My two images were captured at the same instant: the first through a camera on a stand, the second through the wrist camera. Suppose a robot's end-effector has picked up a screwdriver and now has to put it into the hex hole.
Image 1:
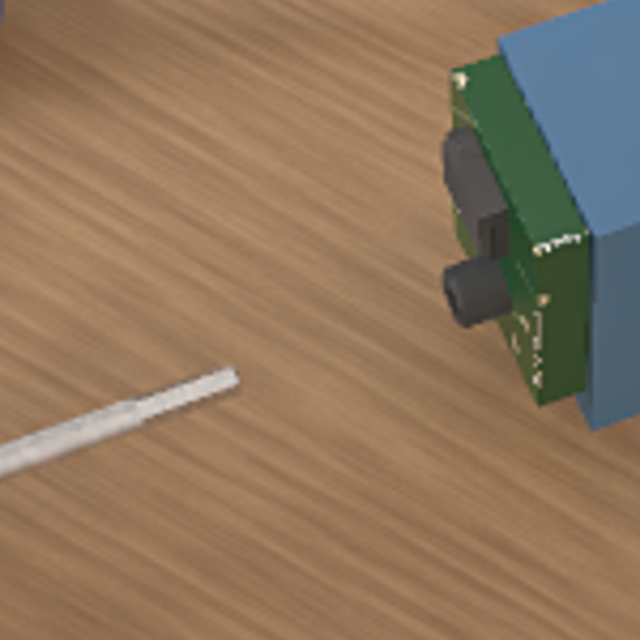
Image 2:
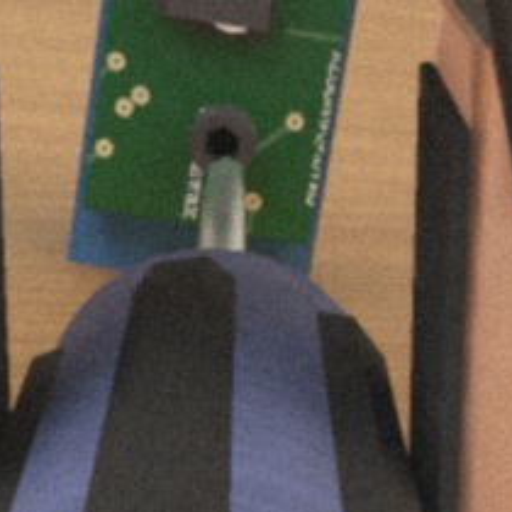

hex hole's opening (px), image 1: (451, 299)
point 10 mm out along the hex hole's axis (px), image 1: (356, 333)
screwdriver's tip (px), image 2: (225, 176)
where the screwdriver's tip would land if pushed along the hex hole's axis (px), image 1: (453, 299)

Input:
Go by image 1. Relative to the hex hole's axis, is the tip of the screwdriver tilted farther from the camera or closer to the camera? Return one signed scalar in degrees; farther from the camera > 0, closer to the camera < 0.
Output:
0
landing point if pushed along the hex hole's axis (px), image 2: (230, 136)
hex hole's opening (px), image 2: (222, 145)
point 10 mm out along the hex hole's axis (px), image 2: (219, 162)
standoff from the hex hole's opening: 22.7 mm

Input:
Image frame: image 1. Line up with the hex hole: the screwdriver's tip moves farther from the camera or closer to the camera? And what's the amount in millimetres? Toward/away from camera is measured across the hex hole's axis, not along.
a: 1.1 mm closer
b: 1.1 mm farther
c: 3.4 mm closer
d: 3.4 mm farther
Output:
b

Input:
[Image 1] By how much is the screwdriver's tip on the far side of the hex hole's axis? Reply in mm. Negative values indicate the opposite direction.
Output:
-1.1

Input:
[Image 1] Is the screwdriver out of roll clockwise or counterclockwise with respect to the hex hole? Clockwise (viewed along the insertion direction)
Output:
counterclockwise

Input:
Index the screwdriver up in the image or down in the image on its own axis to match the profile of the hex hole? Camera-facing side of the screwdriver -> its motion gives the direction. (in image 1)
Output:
down
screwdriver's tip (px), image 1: (236, 377)
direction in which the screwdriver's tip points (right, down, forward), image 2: [0.00, -0.37, 0.93]
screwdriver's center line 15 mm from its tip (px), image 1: (89, 431)

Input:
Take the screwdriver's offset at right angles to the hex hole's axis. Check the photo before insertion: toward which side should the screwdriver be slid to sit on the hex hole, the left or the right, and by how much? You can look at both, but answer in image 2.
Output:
The left, 0.8 mm

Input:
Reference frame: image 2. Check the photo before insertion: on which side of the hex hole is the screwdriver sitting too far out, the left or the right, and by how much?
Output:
The right, 0.8 mm
